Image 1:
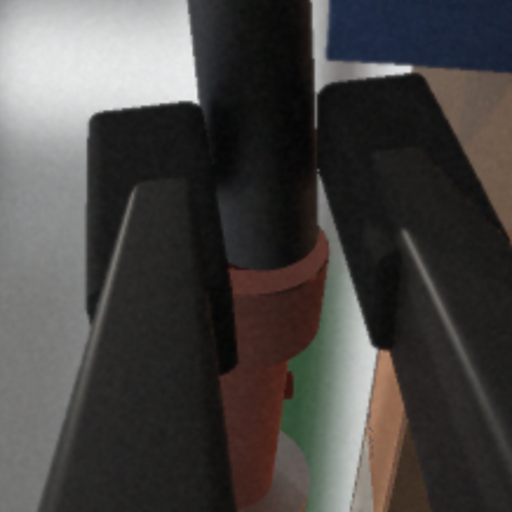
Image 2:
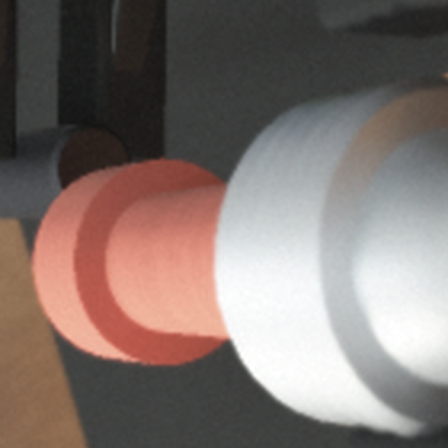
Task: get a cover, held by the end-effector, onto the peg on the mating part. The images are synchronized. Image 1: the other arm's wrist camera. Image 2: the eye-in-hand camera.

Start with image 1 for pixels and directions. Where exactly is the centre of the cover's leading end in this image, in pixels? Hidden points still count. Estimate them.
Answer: (244, 241)
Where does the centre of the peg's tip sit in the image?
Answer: (266, 240)
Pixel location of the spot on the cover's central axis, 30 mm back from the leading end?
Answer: (231, 415)
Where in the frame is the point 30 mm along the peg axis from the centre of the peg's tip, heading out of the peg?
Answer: (276, 423)
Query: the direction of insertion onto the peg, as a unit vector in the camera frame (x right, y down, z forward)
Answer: [-0.11, -0.87, -0.48]
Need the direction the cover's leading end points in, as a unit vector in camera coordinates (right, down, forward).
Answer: [0.01, -0.90, -0.44]
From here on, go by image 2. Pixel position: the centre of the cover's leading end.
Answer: (121, 262)
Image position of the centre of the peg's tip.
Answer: (94, 170)
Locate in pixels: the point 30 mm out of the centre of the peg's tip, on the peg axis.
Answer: (259, 160)
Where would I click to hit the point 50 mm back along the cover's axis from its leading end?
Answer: (411, 257)
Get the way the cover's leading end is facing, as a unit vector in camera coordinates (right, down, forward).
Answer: [-0.30, 0.01, 0.95]
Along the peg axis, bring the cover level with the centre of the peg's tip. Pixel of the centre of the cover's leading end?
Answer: (84, 260)
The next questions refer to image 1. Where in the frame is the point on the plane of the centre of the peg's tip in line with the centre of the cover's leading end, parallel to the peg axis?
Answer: (239, 187)
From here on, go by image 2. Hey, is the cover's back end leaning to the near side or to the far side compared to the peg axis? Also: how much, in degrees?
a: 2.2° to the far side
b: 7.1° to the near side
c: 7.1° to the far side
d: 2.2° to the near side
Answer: b
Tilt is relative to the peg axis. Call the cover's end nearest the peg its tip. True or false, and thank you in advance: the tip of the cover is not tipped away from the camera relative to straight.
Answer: False
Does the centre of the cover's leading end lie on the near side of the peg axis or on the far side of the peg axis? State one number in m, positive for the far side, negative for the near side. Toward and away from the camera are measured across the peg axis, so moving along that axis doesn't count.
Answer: -0.0014
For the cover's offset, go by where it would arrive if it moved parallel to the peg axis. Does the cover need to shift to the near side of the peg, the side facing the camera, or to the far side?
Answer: far
